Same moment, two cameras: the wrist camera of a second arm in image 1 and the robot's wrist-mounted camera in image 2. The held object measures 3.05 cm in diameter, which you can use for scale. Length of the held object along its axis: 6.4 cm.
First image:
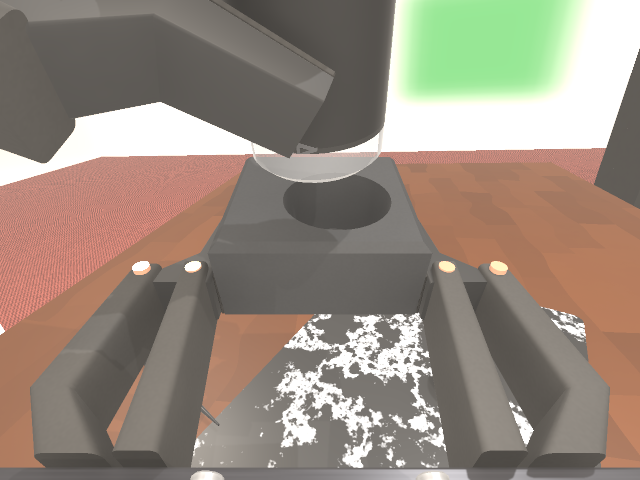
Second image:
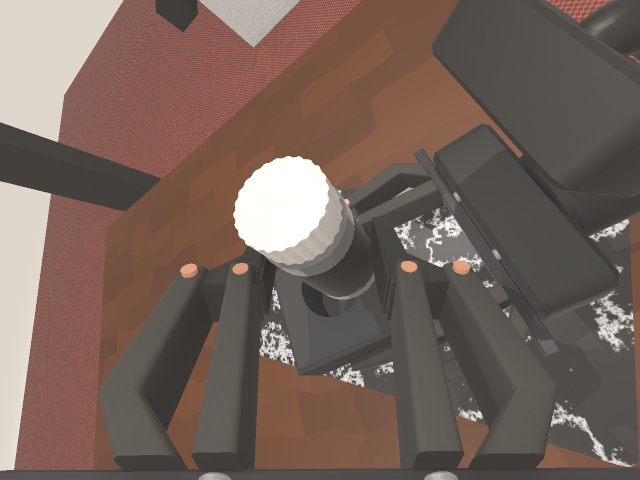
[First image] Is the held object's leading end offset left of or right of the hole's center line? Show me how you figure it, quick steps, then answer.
Leading end at (317, 151), hole at (336, 197)
Gap along the axis ≈ 23.3 mm
Pushed straight in, it lands at (318, 229)
Its miss has a component of 18.1 px left
Scale that way ≈ 3.26 px/mm
Offset = 18.1 / 3.26 = 5.6 mm
Answer: Left
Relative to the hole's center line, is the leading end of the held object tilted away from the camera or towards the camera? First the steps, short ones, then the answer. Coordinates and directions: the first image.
If it were straight, the held object would be seen about 67° from end-on
It's seen about 61° from end-on
Its back end leans 67 - 61 = 6° towards the camera, so its leading end points away from the camera
Answer: Away
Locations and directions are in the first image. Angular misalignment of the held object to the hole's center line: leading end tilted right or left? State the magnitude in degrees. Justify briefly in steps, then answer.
Leading end at (317, 151)
20 mm back along its center line: (311, 59)
If it were straight, that would be at (317, 57)
The difference has a component of 4.9 px left
At about 5.0 px/mm, that's 4.9 / 5.0 = 1.0 mm
Its back end leans asin(1.0 / 20) = 3° that way, so its leading end points right
Answer: Right, 3°
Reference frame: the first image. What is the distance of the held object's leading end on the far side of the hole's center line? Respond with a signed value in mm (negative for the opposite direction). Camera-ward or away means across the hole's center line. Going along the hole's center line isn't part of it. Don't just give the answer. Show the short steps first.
The first image: leading end at (317, 151), hole at (336, 197)
The second image: leading end at (345, 266), hole at (330, 283)
Let g be the gap along the axis, d the offset away from the first image's camera, and s the offset to the right in the first image
s ≈ -5.6 mm
In the first image it looks 10.9 mm out along the axis: 0.86 g + 0.52 d + 0.02 s = 10.9
In the second image it looks -9.8 mm across the axis (down is positive): 0.77 d - 0.64 s = -9.8
Solving: g = 23.3 mm, d = -17.4 mm
Answer: -17.4
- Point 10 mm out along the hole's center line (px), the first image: (337, 169)
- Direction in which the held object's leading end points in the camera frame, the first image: [0.05, 0.72, 0.70]
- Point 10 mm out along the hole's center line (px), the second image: (322, 278)
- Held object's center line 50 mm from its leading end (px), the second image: (300, 222)
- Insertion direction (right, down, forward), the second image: [0.45, 0.34, 0.83]
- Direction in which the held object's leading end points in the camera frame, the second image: [0.35, 0.34, 0.87]
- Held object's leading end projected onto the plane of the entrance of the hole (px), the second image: (363, 278)
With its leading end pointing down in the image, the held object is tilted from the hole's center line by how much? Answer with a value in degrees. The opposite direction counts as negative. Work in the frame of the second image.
-1
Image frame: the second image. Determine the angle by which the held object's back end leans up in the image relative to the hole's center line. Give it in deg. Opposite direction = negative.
-1
